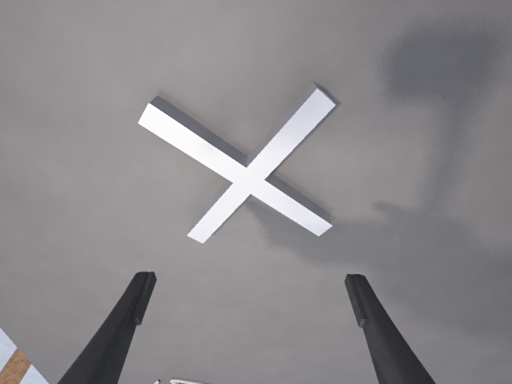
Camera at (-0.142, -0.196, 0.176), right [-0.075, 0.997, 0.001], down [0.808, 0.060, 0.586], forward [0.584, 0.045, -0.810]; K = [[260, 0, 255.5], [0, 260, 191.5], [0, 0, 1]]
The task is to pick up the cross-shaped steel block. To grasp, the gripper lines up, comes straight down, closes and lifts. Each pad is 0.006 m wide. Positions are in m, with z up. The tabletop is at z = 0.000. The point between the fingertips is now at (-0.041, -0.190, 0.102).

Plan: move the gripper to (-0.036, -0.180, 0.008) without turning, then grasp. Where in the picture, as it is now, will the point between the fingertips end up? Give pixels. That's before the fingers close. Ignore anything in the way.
(266, 175)

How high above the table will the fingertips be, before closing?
0.008 m

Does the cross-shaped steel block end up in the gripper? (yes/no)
yes

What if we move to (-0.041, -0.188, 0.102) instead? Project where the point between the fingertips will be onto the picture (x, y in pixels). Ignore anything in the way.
(256, 276)

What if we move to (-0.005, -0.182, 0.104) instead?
(261, 321)

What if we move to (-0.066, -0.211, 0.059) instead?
(216, 176)

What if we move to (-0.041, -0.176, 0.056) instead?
(274, 212)

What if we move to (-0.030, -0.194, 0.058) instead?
(245, 225)

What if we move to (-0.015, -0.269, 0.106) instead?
(87, 308)

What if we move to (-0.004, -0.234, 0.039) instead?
(188, 231)

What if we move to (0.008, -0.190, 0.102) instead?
(245, 328)
